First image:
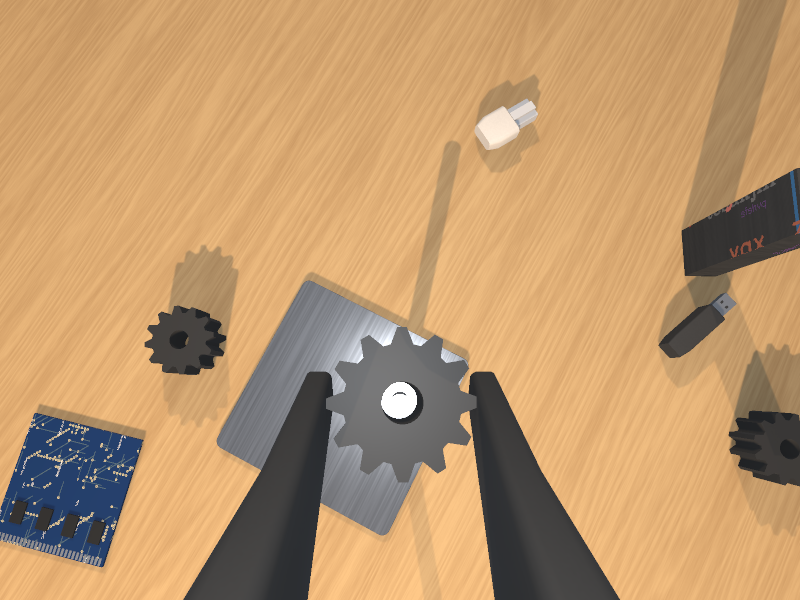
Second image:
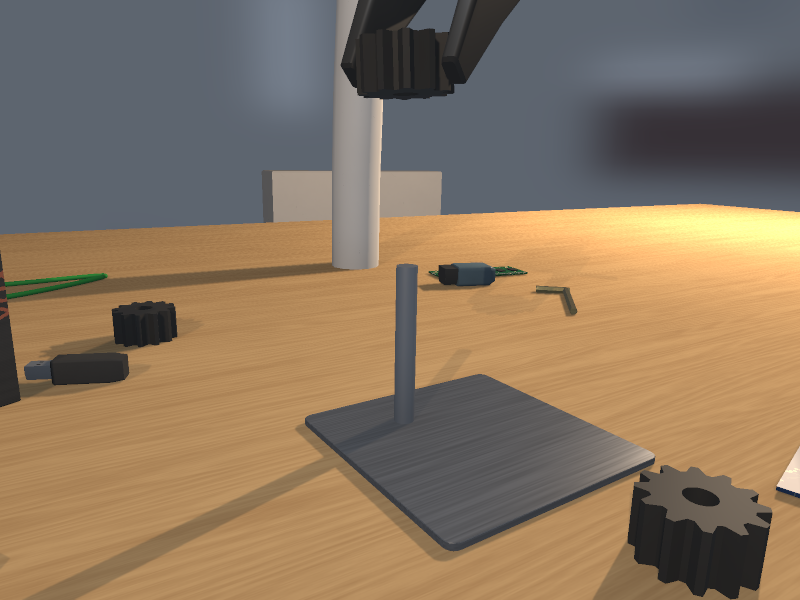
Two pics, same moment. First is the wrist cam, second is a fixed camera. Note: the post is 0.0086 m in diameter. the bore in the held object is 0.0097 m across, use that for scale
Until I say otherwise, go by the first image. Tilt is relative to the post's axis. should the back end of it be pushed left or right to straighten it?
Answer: left

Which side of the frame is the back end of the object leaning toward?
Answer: Right

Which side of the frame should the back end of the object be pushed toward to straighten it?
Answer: Left

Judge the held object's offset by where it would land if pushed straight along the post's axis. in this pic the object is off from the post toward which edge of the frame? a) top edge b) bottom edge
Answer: a

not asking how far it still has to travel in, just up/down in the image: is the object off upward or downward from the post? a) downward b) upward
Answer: b

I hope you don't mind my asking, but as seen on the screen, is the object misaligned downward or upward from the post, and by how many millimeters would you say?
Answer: Upward, 4.1 mm
